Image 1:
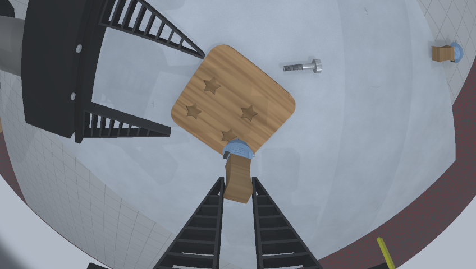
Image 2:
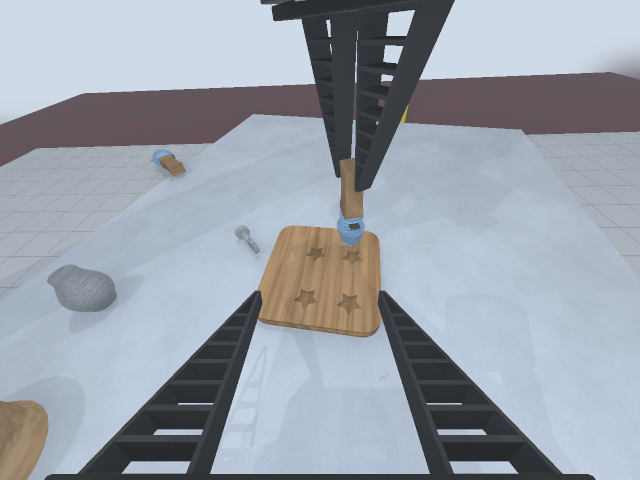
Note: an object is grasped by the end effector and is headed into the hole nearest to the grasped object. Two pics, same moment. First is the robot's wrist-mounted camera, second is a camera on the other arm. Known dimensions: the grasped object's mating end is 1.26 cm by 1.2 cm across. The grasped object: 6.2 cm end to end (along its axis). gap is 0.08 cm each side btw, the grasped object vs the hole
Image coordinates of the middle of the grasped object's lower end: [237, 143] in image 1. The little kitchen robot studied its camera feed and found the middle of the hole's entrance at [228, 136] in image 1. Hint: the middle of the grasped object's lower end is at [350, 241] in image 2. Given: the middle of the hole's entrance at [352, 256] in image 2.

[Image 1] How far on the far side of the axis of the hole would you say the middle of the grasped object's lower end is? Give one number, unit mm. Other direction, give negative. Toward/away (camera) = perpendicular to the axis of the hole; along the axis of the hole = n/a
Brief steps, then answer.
Image 1: tip at [237, 143], hole at [228, 136]
Image 2: tip at [350, 241], hole at [352, 256]
Let g be the gap along the axis, d the offset away from image 1's camera, and s the offset to the right in image 1
s ≈ 9.1 mm
In image 1 it looks 4.4 mm out along the axis: 0.47 g + 0.88 d - 0.05 s = 4.4
In image 2 it looks -3.0 mm across the axis (right is positive): 0.87 d - 0.5 s = -3.0
Solving: g = 7.0 mm, d = 1.8 mm
Answer: 1.8

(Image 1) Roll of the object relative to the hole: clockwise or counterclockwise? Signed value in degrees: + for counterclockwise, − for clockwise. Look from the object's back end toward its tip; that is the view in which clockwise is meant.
17
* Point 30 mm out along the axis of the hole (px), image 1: [224, 154]
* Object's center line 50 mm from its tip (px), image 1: [237, 181]
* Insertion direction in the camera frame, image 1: [0.06, -0.45, 0.89]
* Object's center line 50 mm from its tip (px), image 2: [352, 183]
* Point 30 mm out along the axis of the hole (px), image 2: [355, 228]
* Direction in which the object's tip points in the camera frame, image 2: [0.07, 0.72, 0.69]
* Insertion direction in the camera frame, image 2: [0.04, 0.69, 0.73]
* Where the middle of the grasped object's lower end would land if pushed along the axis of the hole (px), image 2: [349, 247]
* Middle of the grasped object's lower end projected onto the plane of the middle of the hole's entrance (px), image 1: [238, 139]

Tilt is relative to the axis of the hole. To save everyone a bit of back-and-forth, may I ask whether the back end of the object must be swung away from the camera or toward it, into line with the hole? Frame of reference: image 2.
Toward
